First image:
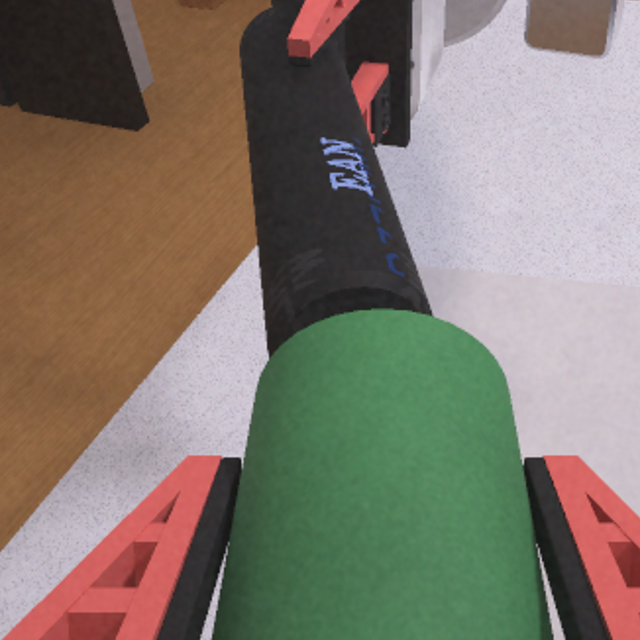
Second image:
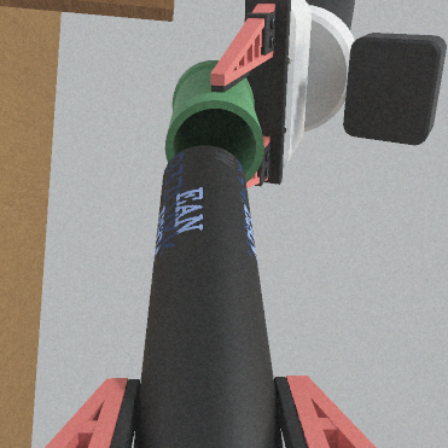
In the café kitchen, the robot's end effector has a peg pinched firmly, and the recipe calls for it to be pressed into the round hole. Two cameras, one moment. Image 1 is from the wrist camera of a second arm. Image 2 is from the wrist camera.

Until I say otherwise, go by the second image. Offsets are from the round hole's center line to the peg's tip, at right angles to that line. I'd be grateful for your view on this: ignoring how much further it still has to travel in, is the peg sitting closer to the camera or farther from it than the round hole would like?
farther

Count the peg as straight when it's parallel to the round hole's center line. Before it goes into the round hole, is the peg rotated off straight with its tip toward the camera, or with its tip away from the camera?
It's rotated with its tip toward the camera.

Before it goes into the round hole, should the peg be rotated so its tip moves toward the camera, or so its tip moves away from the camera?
It should be rotated so its tip moves away from the camera.

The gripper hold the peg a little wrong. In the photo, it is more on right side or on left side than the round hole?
Left side

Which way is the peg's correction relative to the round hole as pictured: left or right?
Right
